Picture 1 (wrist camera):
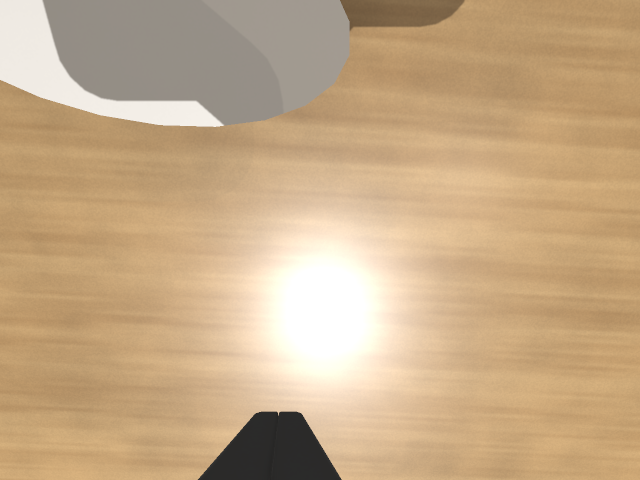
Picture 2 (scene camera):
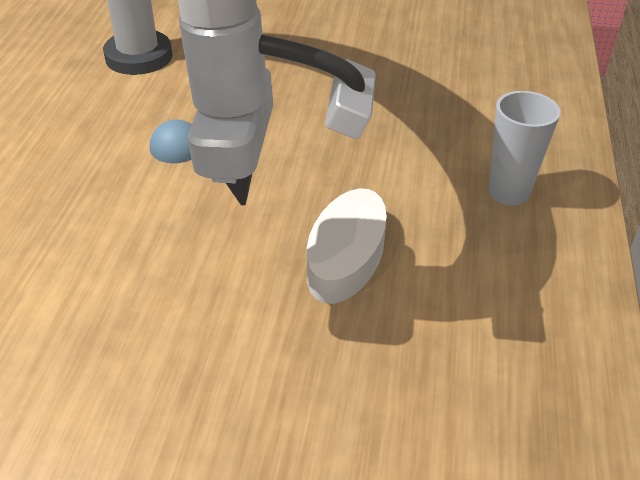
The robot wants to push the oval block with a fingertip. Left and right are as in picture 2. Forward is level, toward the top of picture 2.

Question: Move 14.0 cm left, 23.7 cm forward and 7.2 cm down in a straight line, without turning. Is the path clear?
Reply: Yes
